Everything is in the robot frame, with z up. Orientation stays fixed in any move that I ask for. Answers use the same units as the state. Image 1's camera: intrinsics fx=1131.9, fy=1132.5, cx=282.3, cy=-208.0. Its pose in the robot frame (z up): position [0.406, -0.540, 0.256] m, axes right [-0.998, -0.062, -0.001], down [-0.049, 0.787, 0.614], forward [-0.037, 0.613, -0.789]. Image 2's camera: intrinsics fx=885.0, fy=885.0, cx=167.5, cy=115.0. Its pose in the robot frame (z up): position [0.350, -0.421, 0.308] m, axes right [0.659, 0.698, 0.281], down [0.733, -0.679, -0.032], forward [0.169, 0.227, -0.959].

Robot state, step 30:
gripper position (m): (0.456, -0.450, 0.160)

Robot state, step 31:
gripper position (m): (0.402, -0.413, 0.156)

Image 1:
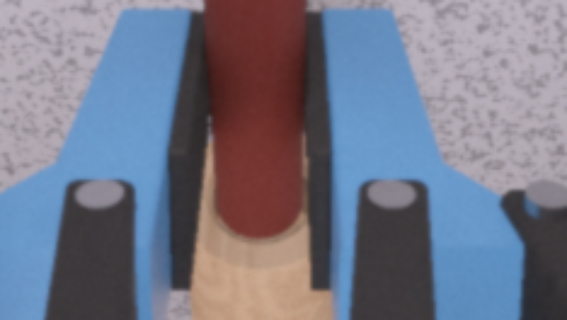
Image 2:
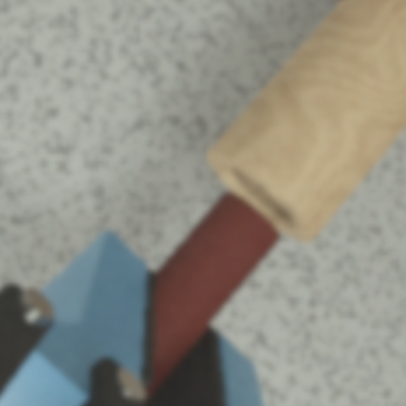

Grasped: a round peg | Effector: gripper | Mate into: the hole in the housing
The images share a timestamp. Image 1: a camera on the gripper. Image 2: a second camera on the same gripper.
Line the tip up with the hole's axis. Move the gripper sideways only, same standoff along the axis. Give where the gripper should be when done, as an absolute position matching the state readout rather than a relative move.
(0.402, -0.413, 0.153)

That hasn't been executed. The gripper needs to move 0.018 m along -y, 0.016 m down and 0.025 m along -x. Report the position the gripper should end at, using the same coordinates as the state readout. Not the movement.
(0.377, -0.431, 0.140)
